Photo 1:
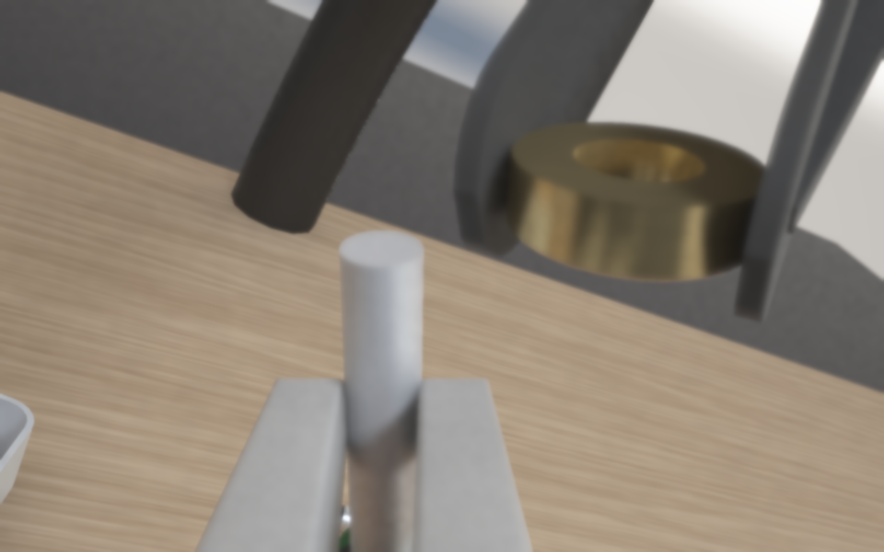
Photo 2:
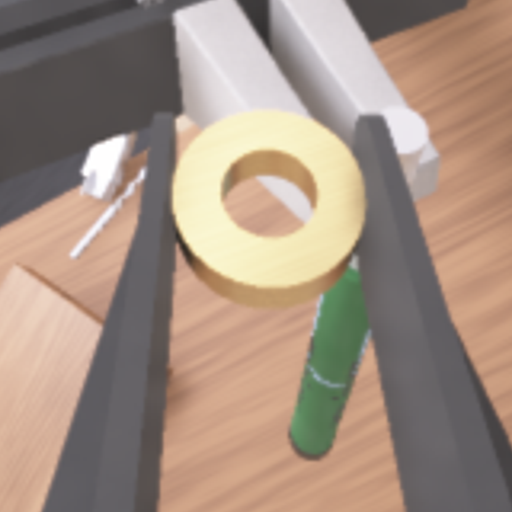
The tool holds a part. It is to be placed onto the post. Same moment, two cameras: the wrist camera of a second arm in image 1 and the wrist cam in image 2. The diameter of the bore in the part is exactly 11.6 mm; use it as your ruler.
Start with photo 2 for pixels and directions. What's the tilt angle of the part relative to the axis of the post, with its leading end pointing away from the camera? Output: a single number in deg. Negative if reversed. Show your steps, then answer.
If it were straight, the part would be seen about 28° from end-on
It's seen about 27° from end-on
Its tail end leans 28 - 27 = 1° nearer to the camera, so its leading end points further from the camera
Answer: 1
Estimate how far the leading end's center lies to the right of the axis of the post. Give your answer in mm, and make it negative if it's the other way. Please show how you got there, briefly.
Leading end at (266, 218), post at (400, 129)
Gap along the axis ≈ 0.7 mm
Pushed straight on, it lands at (266, 220)
Its miss has a component of 112.0 px to the left
Scale that way ≈ 7.85 px/mm
Offset = 112.0 / 7.85 = 14.3 mm
Answer: -14.3
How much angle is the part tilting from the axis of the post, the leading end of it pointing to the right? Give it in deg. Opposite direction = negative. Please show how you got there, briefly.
Leading end at (266, 218)
10 mm back along its center line: (270, 177)
If it were straight, that would be at (271, 175)
The difference has a component of 0.4 px to the left
At about 8.75 px/mm, that's 0.4 / 8.75 = 0.0 mm
Its tail end leans asin(0.0 / 10) = 0° that way
Answer: 0
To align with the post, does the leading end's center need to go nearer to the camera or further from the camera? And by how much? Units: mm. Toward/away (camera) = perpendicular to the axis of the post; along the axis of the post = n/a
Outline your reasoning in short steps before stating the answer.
Photo 2: leading end at (266, 218), post at (400, 129)
Photo 1: leading end at (628, 226), post at (381, 248)
Let g be the gap along the axis, d the offset away from photo 2's camera, and s the offset to the right in photo 2
s ≈ -14.3 mm
In photo 2 it looks -15.3 mm out along the axis: 0.58 g + 0.81 d + 0.08 s = -15.3
In photo 1 it looks 1.8 mm out along the axis: 0.9 g - 0.31 d + 0.31 s = 1.8
Solving: g = 0.7 mm, d = -18.0 mm
Answer: Further, 18.0 mm
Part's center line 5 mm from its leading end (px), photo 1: (636, 176)
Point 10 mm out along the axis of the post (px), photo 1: (380, 140)
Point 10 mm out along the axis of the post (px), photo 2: (413, 84)
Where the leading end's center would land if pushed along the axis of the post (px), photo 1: (627, 234)
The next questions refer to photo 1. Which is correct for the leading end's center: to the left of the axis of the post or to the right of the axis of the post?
Right
